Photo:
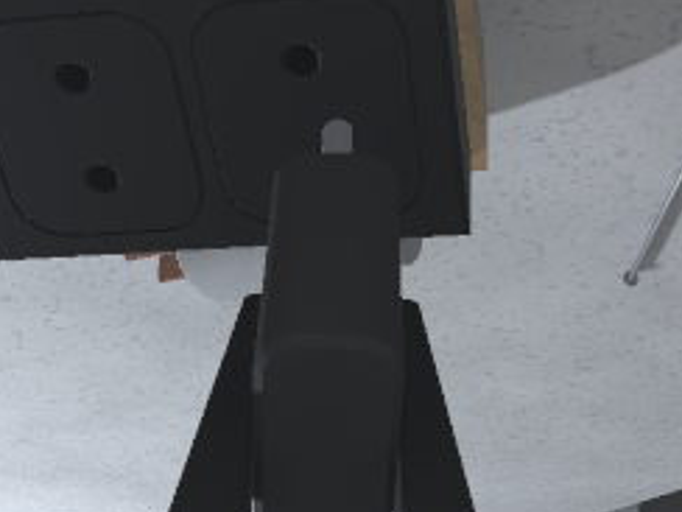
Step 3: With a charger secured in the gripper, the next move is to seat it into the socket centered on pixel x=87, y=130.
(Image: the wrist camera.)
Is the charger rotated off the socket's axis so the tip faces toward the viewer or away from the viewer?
Away

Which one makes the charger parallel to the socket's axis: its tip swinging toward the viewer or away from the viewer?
Toward

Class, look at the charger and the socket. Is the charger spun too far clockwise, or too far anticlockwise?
clockwise

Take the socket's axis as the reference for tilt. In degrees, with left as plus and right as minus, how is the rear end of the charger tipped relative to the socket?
-4°

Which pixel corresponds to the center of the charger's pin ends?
(335, 183)

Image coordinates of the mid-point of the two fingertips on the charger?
(330, 318)

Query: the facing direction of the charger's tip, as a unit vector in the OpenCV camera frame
[0.01, -0.52, 0.86]

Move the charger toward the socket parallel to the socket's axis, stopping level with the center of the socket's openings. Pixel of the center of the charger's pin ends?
(340, 157)

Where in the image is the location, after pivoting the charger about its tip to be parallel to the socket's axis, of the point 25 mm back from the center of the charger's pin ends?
(318, 290)

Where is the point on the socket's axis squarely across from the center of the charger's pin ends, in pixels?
(75, 155)

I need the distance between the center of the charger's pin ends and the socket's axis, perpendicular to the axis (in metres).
0.0401
